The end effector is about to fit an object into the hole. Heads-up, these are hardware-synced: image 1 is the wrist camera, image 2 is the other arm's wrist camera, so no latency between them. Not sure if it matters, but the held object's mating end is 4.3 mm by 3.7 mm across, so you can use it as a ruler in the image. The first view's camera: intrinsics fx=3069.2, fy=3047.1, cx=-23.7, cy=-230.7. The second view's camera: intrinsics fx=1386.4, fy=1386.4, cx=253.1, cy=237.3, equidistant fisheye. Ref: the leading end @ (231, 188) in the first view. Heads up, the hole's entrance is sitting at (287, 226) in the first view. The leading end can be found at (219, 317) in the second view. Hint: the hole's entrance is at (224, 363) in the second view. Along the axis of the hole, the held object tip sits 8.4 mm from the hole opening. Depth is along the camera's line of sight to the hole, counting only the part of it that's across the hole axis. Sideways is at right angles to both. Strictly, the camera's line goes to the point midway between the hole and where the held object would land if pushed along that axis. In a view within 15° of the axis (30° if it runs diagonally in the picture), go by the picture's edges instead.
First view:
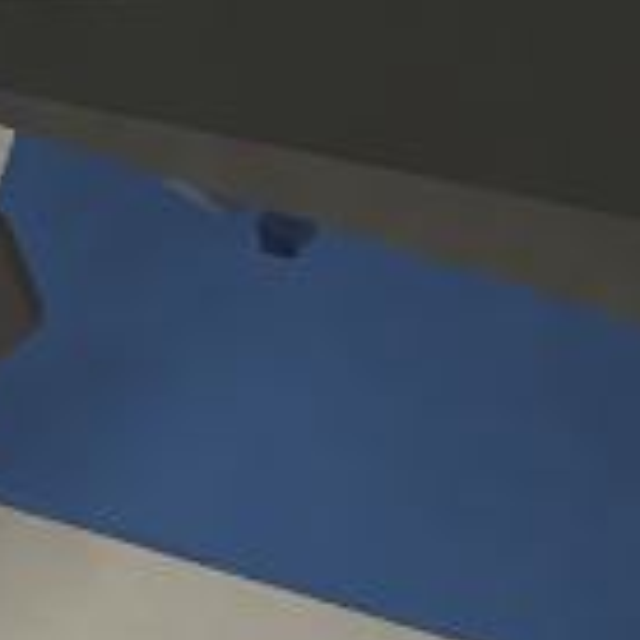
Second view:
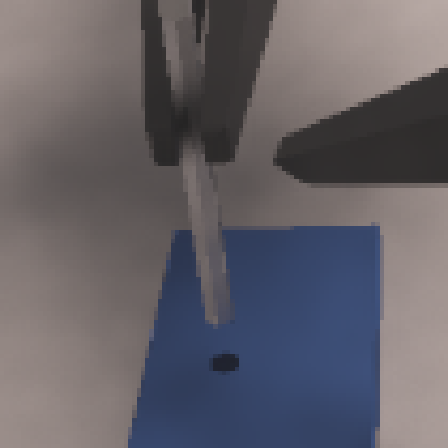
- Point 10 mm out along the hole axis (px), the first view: (218, 178)
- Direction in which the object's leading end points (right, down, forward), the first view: [0.51, 0.43, 0.75]
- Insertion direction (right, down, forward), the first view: [0.52, 0.42, 0.74]
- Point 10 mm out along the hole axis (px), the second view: (217, 310)
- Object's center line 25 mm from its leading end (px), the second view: (199, 172)
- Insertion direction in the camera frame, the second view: [0.09, 0.81, 0.58]
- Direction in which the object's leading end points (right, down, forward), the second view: [0.10, 0.81, 0.58]
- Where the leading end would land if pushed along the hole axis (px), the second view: (225, 362)
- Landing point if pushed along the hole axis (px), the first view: (288, 228)

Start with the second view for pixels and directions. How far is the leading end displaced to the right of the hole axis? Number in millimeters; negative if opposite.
0.2

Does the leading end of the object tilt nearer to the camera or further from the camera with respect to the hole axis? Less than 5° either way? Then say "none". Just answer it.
none
